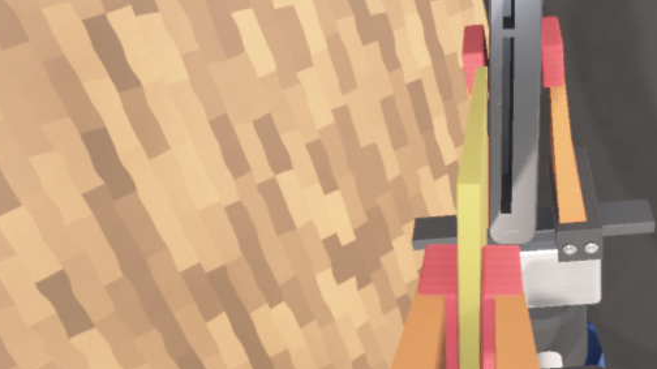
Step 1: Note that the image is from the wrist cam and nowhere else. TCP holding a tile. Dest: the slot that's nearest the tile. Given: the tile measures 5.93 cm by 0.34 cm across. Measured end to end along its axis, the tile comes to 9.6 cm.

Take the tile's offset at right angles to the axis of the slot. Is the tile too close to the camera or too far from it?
Too far
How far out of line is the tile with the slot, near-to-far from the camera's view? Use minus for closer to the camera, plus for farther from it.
+8.0 mm
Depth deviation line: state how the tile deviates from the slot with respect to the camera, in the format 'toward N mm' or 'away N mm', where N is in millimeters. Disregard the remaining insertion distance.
away 8.0 mm
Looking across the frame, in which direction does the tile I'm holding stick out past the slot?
To the left.
